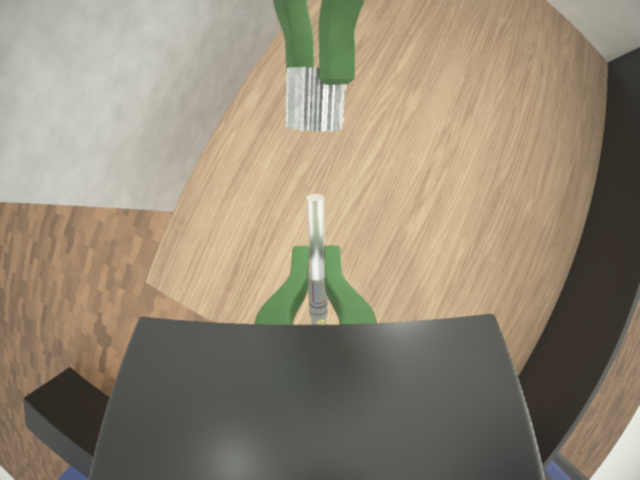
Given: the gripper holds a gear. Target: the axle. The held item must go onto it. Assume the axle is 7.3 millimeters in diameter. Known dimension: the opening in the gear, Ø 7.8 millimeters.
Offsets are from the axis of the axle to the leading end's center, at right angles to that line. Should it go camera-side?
No.

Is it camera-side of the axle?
Yes.

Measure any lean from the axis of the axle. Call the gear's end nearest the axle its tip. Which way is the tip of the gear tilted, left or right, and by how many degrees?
Left, 4 degrees
